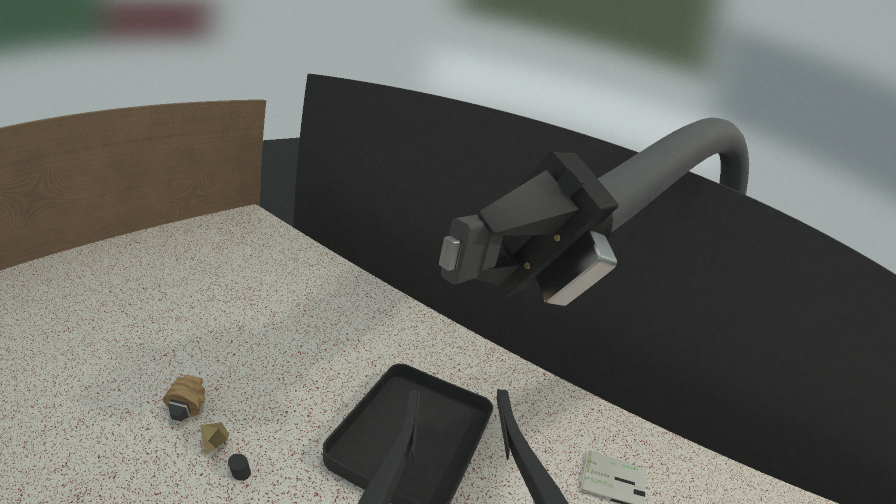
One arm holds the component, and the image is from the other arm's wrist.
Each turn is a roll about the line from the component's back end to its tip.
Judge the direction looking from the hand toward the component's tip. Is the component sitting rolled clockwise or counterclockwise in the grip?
Clockwise
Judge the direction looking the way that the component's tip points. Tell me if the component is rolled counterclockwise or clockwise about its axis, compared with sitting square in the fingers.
Clockwise
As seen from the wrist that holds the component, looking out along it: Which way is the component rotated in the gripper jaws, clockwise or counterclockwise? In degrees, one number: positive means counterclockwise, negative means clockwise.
-28
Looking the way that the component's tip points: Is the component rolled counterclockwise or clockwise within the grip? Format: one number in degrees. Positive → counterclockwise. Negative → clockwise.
-28
